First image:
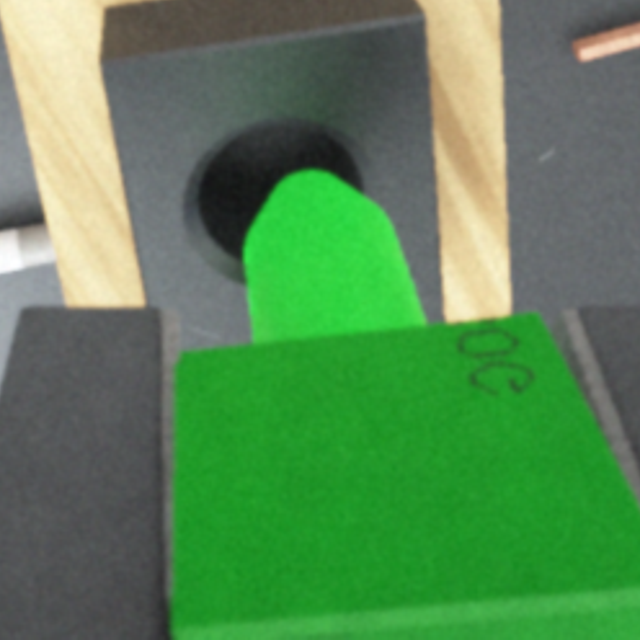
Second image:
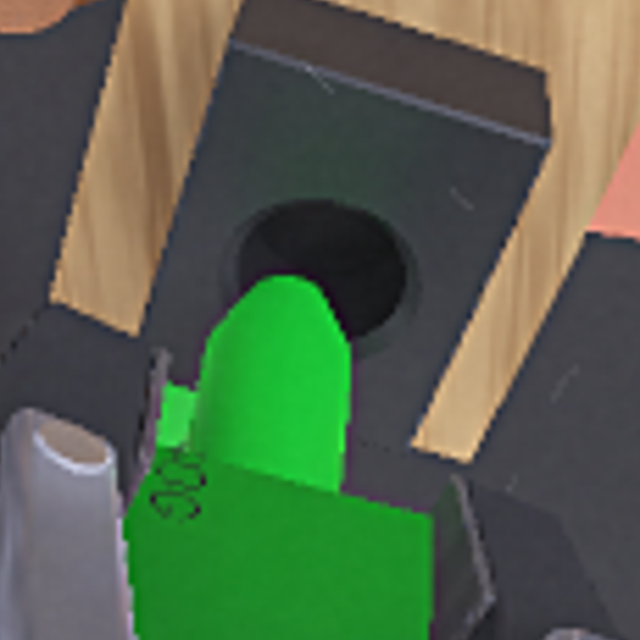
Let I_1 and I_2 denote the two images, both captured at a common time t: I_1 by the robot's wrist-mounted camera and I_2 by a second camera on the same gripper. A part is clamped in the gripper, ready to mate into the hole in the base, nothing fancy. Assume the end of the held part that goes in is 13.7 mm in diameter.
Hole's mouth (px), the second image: (318, 285)
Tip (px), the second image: (286, 308)
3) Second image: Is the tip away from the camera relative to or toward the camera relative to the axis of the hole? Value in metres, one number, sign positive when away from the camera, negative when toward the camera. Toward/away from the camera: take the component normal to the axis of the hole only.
0.0012
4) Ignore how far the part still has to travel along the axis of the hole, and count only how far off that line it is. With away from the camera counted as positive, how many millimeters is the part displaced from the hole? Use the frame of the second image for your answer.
1.2 mm
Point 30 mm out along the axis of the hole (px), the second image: (283, 490)
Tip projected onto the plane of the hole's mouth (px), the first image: (305, 189)
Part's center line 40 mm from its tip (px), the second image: (237, 622)
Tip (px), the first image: (310, 206)
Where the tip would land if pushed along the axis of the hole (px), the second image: (290, 289)
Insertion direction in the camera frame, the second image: [0.13, -0.45, 0.88]
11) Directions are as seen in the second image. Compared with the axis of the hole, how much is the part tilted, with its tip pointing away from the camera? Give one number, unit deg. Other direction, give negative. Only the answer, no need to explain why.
-2
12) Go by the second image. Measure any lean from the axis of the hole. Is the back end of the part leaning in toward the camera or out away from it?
away
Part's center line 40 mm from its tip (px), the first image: (383, 538)
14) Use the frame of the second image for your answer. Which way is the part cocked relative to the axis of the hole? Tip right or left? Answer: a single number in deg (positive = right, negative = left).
-2
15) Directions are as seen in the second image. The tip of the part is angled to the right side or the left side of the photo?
It is angled to the left side.
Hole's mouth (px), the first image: (282, 207)
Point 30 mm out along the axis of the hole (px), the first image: (332, 421)
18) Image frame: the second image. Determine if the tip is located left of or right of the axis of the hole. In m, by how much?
Left, 0.0027 m
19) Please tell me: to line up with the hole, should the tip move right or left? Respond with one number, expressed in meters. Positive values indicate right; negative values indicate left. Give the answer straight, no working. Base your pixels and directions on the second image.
0.0027
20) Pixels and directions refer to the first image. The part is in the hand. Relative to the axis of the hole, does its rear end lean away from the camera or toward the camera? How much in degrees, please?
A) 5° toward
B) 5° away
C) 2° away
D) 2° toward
D
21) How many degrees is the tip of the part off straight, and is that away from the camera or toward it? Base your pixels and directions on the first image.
2°, away from the camera
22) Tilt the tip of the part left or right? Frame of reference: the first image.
Left
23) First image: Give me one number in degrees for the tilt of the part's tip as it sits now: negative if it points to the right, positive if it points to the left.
-2°
